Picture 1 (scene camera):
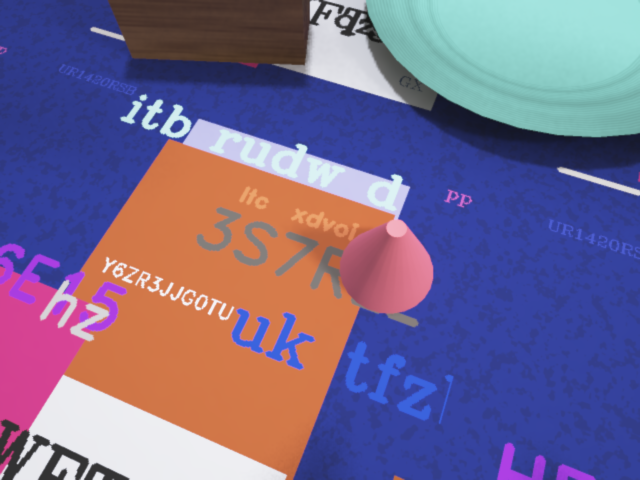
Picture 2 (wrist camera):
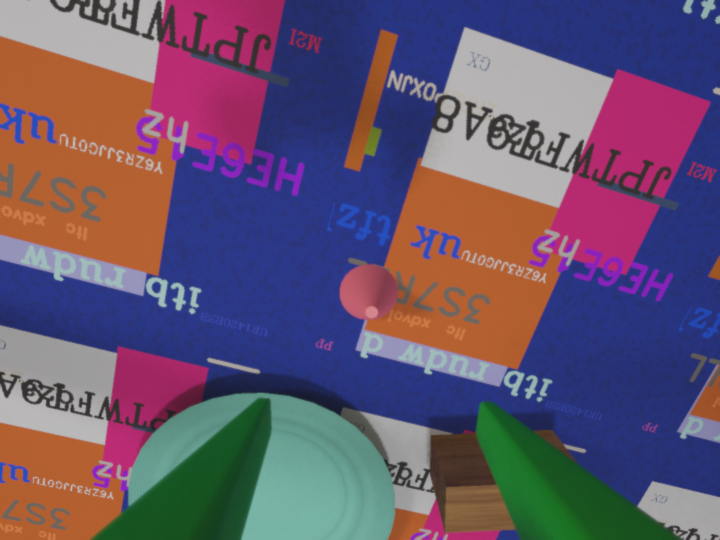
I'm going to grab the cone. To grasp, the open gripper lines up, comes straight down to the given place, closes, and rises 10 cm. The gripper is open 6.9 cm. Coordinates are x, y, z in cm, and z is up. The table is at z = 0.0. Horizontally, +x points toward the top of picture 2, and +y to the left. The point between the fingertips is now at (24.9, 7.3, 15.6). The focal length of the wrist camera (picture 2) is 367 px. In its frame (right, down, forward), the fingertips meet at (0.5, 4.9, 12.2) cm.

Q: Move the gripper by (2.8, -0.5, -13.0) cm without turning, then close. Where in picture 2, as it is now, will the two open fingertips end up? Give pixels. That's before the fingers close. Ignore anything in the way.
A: (319, 250) and (424, 253)

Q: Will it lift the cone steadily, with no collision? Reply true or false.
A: false

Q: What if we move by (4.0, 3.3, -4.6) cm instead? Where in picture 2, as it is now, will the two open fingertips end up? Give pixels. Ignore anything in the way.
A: (210, 264) and (373, 269)

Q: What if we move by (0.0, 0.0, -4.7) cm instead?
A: (293, 348) and (443, 351)
